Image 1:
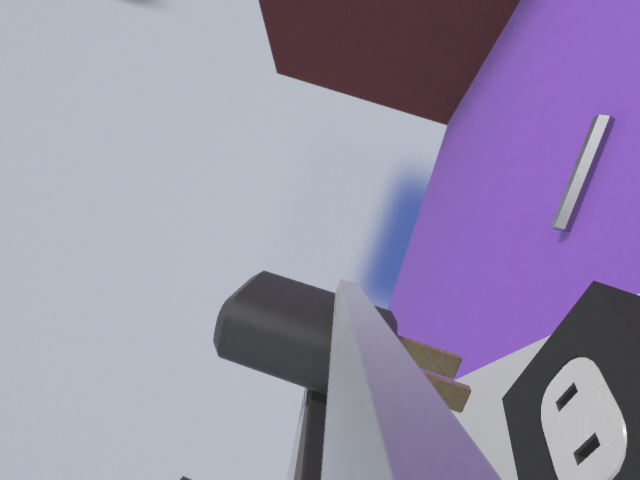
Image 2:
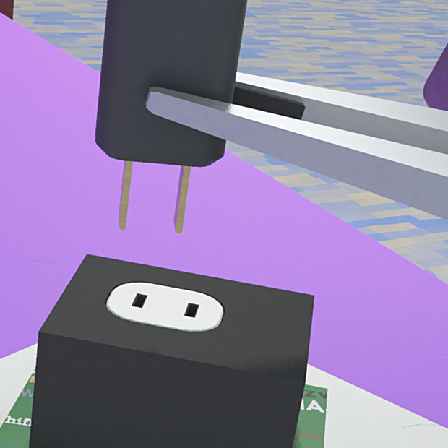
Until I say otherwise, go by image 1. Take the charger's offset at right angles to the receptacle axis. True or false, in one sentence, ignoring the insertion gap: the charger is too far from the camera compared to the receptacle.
True, it is too far from the camera.

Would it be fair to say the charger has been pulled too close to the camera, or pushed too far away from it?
pushed

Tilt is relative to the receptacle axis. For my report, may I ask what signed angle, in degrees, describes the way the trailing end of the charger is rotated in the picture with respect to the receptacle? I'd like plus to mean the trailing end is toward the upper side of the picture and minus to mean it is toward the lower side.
-2°

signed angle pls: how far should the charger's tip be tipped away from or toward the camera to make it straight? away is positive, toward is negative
+2°

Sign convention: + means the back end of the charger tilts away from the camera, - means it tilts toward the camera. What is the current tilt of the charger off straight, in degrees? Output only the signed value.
+2
